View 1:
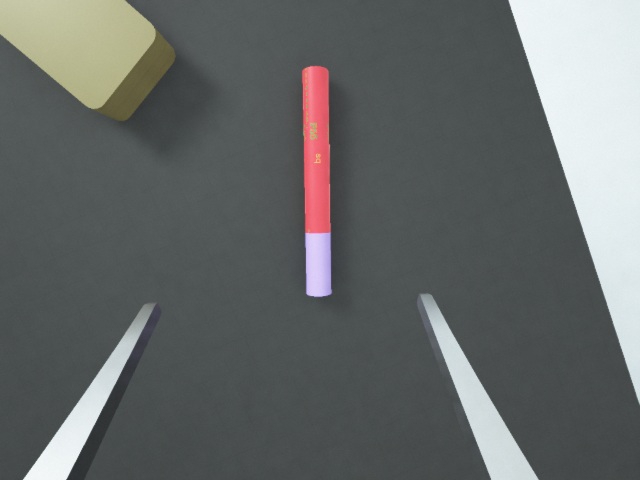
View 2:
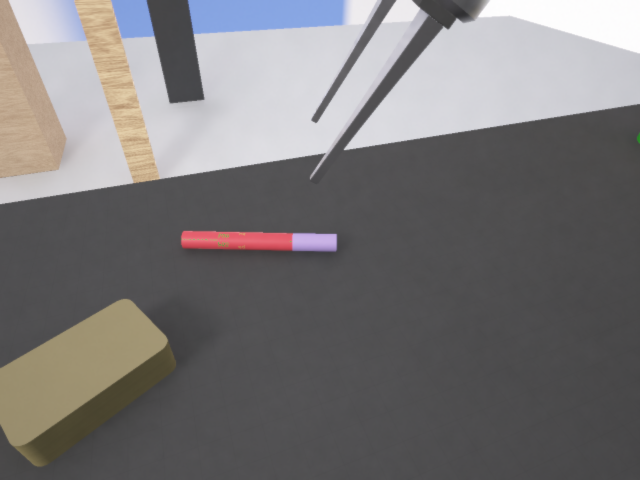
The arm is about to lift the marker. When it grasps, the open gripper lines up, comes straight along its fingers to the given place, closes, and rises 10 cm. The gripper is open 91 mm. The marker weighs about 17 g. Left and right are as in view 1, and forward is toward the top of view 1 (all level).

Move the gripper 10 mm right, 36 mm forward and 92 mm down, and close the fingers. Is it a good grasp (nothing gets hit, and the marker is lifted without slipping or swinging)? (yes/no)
no

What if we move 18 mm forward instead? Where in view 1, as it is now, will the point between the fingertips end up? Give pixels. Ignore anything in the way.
(288, 251)

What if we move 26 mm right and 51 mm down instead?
(349, 275)

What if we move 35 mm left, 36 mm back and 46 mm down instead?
(226, 347)

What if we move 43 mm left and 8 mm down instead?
(176, 297)
